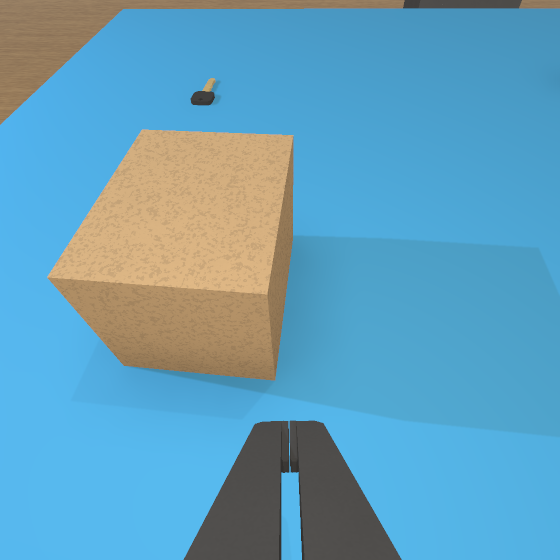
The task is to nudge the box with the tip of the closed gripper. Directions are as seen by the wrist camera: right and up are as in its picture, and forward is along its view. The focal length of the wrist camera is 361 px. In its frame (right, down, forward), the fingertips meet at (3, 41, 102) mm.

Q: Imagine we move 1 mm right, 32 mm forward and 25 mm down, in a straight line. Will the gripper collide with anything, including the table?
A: No.

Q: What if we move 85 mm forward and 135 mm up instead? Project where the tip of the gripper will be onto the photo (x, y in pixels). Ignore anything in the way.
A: (284, 98)

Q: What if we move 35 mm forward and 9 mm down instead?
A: (286, 413)

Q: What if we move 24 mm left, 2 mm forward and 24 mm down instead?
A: (205, 506)
